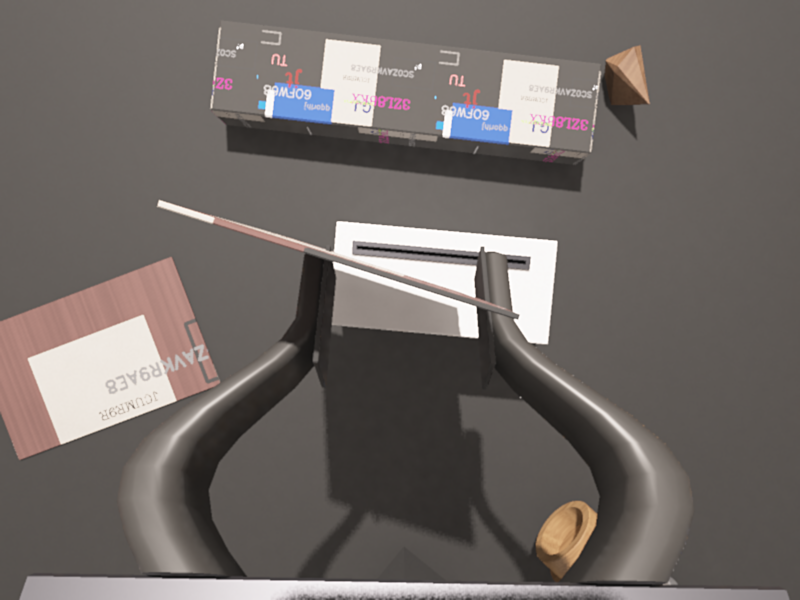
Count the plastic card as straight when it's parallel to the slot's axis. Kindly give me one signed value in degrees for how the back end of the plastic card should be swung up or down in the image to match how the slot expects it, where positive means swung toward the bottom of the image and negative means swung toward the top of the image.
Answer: -2°

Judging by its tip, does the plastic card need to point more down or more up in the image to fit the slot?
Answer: down

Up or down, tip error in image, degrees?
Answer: Up 2°

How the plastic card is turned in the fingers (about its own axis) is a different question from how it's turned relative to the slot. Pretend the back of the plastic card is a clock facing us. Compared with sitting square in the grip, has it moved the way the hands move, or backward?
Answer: It has moved the way the hands move, 17°.

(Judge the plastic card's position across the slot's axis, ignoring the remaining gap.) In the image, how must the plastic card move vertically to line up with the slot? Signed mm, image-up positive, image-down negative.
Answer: +3.9 mm

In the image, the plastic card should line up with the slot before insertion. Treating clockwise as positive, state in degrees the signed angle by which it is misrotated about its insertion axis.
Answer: +12°

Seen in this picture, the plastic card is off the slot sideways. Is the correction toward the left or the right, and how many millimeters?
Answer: Toward the right, 21.1 mm

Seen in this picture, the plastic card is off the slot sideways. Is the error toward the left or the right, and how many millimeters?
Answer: Toward the left, 21.1 mm

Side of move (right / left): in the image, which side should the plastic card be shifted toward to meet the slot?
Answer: Right
